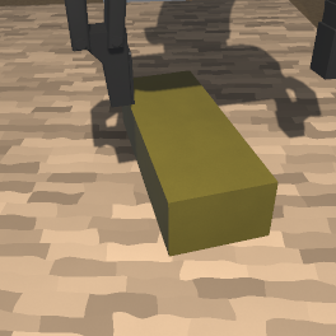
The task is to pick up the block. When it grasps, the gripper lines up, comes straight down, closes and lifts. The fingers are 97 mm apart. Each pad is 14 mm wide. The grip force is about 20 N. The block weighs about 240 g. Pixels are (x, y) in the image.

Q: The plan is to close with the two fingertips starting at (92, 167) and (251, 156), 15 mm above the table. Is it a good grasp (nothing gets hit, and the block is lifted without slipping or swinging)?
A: Yes.
